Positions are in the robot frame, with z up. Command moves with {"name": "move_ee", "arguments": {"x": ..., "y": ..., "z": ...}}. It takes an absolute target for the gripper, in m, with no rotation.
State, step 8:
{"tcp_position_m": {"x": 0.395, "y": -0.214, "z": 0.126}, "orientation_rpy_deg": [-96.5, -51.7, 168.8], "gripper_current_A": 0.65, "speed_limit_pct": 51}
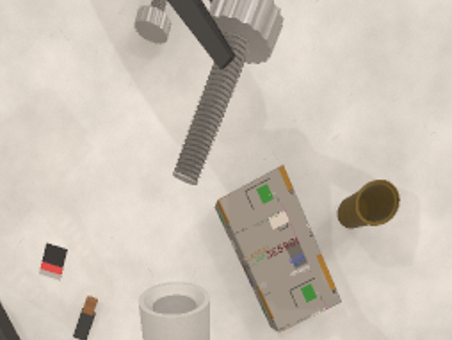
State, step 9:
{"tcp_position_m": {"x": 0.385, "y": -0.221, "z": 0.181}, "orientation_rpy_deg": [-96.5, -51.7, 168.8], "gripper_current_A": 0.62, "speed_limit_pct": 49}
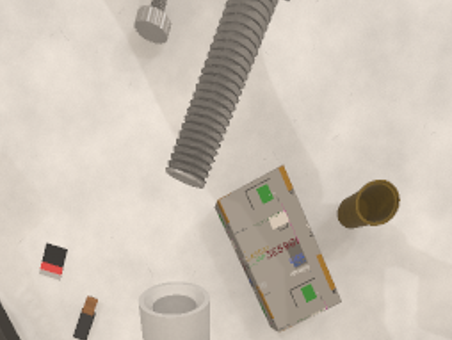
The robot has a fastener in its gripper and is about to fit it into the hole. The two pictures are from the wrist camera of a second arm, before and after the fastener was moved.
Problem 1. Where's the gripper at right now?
{"x": 0.385, "y": -0.221, "z": 0.181}
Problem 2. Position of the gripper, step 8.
{"x": 0.395, "y": -0.214, "z": 0.126}
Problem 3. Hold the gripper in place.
{"name": "move_ee", "arguments": {"x": 0.385, "y": -0.221, "z": 0.181}}
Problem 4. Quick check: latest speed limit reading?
49%
